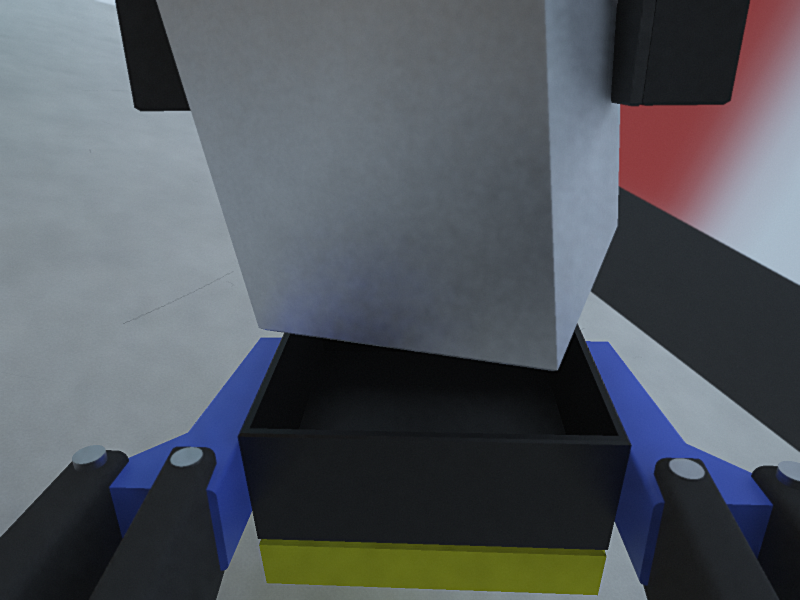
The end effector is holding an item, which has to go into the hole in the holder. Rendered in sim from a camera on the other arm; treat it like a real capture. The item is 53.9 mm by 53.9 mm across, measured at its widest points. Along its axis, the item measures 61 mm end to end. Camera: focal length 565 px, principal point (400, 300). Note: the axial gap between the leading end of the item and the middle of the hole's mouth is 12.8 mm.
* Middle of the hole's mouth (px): (431, 335)
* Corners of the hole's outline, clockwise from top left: (316, 273), (550, 274), (618, 436), (249, 428)
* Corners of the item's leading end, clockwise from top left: (266, 330), (395, 224), (612, 230), (553, 370)
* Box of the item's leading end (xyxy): [266, 224, 612, 370]

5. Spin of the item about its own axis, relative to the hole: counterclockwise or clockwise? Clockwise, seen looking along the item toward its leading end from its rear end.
Clockwise

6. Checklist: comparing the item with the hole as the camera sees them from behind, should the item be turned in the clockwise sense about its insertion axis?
No
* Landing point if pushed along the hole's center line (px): (450, 332)
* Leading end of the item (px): (451, 277)

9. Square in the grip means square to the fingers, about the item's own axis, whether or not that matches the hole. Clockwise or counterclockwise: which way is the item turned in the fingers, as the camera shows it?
clockwise

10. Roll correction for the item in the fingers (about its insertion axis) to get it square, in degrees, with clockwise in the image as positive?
-24°
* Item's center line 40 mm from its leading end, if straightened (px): (457, 57)
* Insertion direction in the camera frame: [0.02, 0.88, 0.47]

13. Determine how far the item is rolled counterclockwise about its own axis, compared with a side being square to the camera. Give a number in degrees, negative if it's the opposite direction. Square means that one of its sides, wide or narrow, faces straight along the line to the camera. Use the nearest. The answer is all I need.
-25
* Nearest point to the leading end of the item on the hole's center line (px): (431, 279)

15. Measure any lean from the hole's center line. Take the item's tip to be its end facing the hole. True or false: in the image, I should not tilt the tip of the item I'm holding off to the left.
False

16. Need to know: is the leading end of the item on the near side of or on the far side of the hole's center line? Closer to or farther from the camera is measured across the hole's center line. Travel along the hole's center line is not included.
Far side
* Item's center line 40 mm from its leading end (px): (424, 60)
